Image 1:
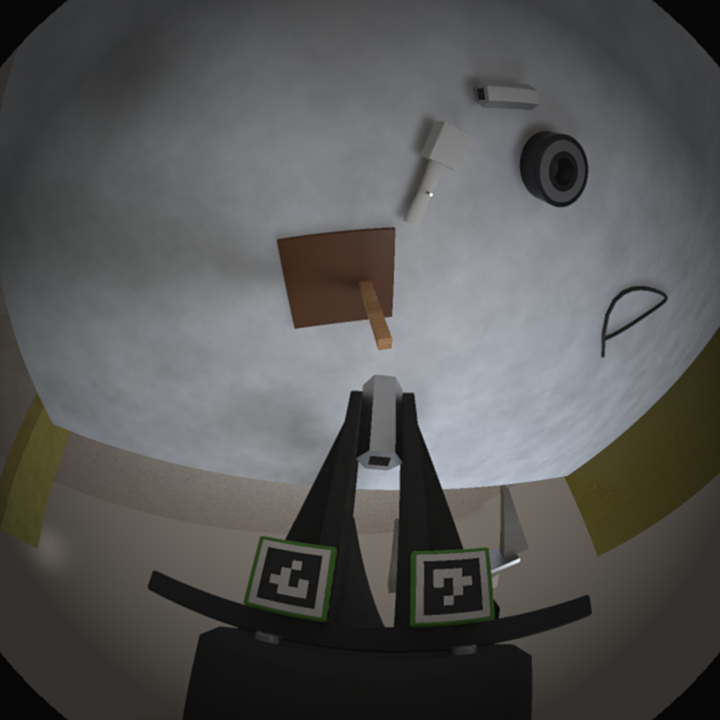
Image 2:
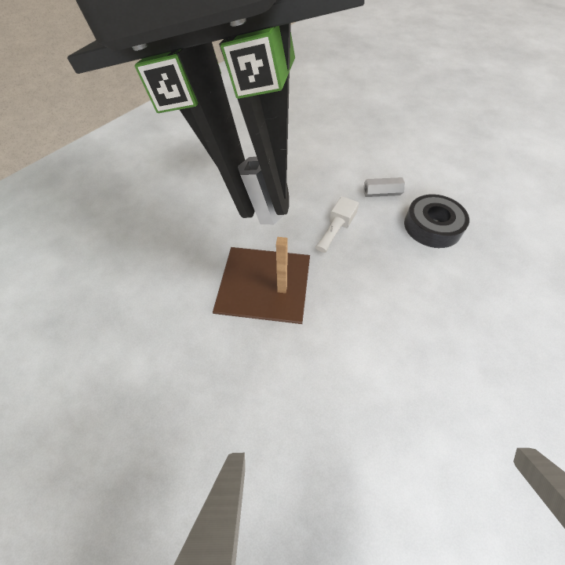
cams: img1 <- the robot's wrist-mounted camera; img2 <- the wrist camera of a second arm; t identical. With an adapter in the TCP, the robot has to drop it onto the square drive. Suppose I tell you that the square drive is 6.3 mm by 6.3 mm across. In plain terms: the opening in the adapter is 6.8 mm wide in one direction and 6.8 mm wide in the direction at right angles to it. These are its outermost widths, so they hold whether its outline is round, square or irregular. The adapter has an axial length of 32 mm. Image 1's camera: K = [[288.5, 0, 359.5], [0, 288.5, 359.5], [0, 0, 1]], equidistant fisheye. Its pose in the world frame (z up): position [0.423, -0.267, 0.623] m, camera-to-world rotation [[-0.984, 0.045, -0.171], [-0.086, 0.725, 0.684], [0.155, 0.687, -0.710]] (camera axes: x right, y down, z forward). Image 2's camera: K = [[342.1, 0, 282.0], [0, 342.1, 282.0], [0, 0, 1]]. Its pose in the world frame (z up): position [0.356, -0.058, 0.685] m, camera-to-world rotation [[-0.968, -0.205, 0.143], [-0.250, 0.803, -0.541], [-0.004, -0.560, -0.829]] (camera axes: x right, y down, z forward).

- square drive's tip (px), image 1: [385, 344]
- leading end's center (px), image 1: [382, 386]
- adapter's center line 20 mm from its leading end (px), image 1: [380, 430]
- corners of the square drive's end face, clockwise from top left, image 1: [378, 339], [392, 337], [391, 348], [378, 350]
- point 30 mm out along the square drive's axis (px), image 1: [402, 397]
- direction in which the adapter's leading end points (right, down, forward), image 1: [0.08, -0.69, 0.72]
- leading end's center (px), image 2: [270, 215]
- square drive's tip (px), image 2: [281, 241]
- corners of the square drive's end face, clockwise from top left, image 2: [277, 236], [287, 237], [286, 245], [275, 244]
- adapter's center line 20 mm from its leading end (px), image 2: [259, 186]
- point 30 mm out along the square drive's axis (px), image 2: [281, 203]
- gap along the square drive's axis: 22 mm
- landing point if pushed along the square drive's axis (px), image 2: [271, 242]
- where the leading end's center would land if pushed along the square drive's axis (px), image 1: [372, 349]
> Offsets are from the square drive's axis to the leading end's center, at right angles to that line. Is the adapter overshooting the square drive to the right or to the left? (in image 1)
left
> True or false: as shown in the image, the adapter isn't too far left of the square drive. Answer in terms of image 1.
False
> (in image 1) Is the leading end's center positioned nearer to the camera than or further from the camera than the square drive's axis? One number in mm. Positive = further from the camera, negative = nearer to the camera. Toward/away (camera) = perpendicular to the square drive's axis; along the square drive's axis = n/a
+1
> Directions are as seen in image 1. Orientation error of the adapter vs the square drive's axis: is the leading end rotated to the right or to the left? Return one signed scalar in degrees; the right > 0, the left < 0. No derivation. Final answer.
+13
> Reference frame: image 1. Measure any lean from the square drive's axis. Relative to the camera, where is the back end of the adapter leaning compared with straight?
Toward the camera
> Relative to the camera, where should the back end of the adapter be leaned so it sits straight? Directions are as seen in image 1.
Away from the camera
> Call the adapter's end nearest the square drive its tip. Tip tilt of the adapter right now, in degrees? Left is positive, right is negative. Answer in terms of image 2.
-13°
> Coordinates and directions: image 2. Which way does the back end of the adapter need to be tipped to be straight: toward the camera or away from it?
The back end needs to be tipped toward the camera.
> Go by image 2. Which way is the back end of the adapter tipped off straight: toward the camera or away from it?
The back end is tipped away from the camera.
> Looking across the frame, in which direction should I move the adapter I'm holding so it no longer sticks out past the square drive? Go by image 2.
To the right.
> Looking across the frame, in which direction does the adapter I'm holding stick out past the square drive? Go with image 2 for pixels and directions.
To the left.
